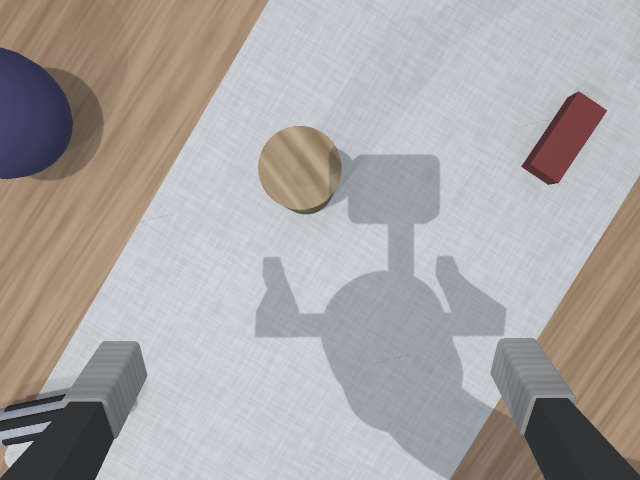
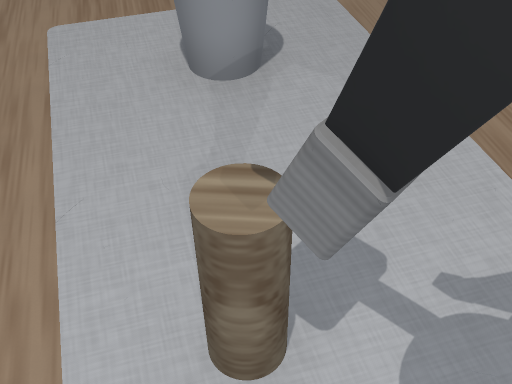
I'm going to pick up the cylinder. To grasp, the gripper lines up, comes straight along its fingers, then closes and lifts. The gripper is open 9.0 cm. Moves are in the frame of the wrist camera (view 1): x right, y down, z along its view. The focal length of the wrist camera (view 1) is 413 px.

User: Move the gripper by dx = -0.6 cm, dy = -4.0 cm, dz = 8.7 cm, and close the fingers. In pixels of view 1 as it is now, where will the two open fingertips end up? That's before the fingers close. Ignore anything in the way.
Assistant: (210, 220) and (402, 219)

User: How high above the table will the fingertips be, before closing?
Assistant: 5.9 cm

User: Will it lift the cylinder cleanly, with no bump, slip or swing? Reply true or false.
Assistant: false

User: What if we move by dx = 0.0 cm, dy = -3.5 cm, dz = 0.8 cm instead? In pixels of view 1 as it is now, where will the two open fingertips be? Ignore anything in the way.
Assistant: (156, 224) and (481, 222)

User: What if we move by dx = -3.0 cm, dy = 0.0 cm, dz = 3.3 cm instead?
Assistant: (96, 330) and (362, 328)

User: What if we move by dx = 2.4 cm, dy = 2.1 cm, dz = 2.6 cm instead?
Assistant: (253, 401) and (534, 398)

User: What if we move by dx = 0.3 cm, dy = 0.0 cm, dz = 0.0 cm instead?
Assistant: (154, 359) and (503, 356)

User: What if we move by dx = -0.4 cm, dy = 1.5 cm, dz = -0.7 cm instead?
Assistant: (115, 430) and (489, 427)

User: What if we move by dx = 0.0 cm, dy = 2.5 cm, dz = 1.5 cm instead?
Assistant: (165, 431) and (472, 429)

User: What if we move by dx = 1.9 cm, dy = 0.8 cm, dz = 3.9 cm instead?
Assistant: (244, 351) and (500, 349)
